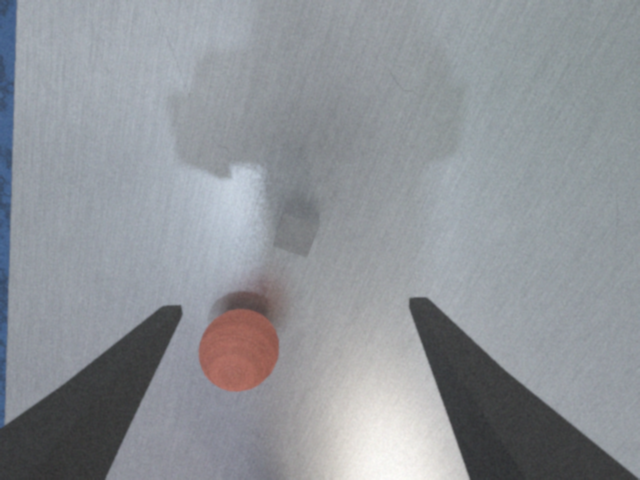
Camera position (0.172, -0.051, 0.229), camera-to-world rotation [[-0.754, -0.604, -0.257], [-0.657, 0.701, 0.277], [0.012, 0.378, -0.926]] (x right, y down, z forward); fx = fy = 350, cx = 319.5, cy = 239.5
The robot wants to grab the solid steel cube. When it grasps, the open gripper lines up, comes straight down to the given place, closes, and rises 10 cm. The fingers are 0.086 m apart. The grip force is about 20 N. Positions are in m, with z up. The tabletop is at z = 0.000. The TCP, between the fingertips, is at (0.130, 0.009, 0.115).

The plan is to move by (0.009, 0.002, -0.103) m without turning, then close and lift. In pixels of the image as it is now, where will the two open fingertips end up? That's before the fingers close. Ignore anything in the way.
(224, 214) and (357, 209)

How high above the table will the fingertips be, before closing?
0.012 m

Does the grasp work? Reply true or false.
false

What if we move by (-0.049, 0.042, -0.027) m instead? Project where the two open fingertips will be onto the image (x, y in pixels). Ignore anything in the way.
(236, 386) and (402, 380)

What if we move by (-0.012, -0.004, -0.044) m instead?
(237, 267) and (408, 262)

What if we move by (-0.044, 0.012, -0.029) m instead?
(265, 342) and (438, 336)

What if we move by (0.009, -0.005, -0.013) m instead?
(180, 269) and (394, 262)
